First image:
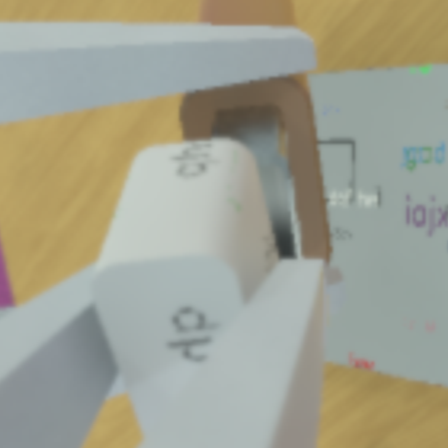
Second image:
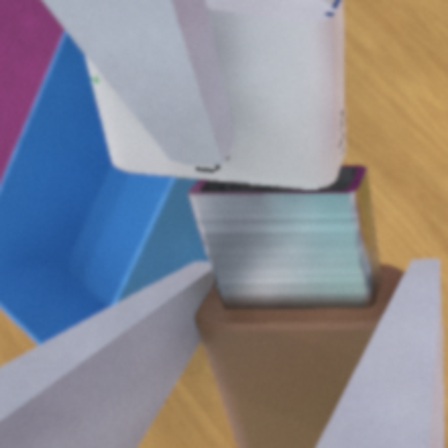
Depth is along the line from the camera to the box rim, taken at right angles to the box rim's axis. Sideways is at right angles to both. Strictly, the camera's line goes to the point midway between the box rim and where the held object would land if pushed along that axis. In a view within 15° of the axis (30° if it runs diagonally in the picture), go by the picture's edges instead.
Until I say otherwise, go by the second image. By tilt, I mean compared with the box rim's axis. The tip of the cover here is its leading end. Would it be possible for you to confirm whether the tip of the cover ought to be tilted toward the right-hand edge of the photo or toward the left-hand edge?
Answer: It ought to be tilted toward the right-hand edge.

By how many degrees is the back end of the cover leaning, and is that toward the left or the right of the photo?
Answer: 6°, toward the right.

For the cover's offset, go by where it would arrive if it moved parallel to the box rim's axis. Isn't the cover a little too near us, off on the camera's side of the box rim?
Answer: Yes

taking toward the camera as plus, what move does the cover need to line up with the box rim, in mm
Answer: -2.2 mm

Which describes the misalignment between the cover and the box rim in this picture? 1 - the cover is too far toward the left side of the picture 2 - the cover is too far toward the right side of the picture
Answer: 1

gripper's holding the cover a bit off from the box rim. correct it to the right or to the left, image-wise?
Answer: to the right

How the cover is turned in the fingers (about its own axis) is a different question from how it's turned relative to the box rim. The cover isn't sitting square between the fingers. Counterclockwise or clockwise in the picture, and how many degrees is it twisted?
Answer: Counterclockwise, 3°

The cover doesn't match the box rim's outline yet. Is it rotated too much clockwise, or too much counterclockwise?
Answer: It's rotated too much counterclockwise.

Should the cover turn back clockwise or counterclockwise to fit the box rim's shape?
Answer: clockwise

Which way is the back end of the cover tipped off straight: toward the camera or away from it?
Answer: The back end is tipped toward the camera.
